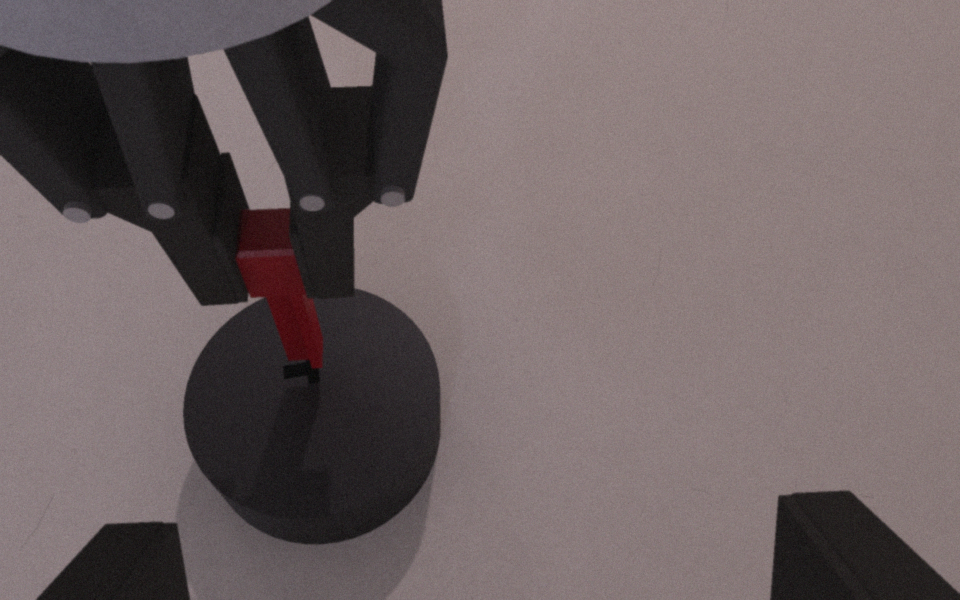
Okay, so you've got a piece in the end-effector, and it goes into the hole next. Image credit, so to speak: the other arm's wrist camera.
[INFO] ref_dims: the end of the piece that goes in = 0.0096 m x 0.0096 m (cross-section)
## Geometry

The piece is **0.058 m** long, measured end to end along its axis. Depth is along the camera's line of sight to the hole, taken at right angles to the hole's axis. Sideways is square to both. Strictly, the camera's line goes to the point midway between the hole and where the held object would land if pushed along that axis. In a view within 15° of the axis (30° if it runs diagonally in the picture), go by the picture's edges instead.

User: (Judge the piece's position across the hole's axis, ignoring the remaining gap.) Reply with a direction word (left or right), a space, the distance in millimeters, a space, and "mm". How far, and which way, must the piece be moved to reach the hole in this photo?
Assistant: left 2.7 mm

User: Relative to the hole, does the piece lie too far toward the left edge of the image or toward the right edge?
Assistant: It lies too far toward the right edge.

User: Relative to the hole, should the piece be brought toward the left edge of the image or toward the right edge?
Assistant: It should be brought toward the left edge.

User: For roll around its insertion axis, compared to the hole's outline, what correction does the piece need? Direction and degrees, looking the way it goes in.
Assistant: Counterclockwise 6°
